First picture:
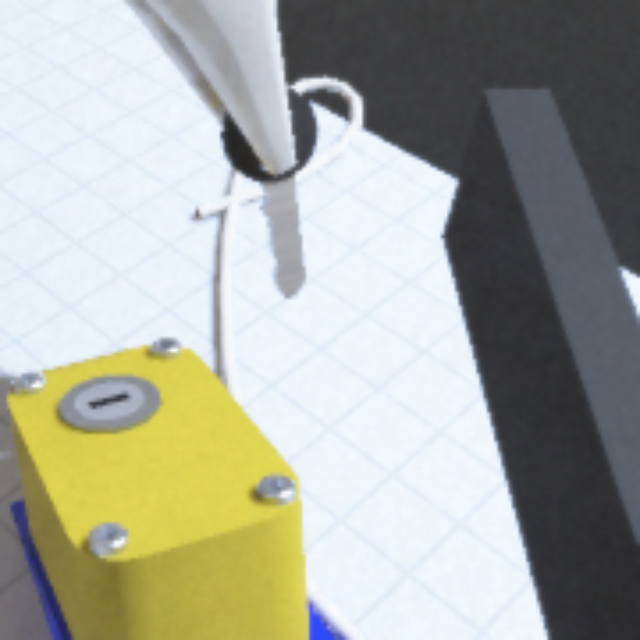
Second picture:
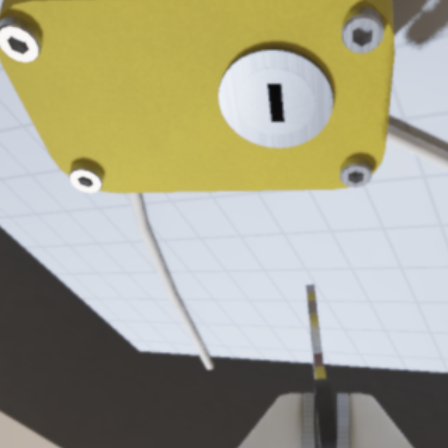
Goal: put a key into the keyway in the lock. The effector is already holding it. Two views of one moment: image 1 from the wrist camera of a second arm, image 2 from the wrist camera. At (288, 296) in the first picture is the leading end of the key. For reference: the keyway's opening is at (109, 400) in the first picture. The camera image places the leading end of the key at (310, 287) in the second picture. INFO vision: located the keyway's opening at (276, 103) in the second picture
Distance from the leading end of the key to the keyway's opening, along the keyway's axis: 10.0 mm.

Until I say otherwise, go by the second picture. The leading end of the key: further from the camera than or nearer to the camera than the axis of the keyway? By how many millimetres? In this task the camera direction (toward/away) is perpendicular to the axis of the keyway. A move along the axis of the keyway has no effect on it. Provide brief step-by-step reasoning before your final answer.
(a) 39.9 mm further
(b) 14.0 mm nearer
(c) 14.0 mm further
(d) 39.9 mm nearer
The second picture: tip at (310, 287), keyway at (276, 103)
The first picture: tip at (288, 296), keyway at (109, 400)
Let g be the gap along the axis, d the offset away from the second picture's camera, and s the offset to the right in the second picture
s ≈ 7.6 mm
In the second picture it looks 36.5 mm out along the axis: 0.65 g + 0.76 d - 0.04 s = 36.5
In the first picture it looks 38.3 mm across the axis (right is positive): 0.99 d - 0.16 s = 38.3
Solving: g = 10.0 mm, d = 39.9 mm
So: a
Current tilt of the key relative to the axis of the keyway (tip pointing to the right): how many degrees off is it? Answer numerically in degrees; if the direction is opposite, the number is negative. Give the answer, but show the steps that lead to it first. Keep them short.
Tip at (310, 287)
30 mm back along its center line: (323, 408)
If it were straight, that would be at (308, 409)
The difference has a component of 14.9 px to the right
At about 4.82 px/mm, that's 14.9 / 4.82 = 3.1 mm
Its rear end leans asin(3.1 / 30) = 6° that way, so its tip points to the left
So: -6
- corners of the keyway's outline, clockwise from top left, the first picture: (87, 402), (127, 392), (131, 398), (91, 409)
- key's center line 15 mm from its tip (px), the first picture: (280, 225)
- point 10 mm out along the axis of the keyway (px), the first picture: (103, 355)
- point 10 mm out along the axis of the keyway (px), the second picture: (274, 146)
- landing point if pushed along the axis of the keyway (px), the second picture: (310, 251)
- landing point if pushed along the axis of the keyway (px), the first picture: (291, 340)
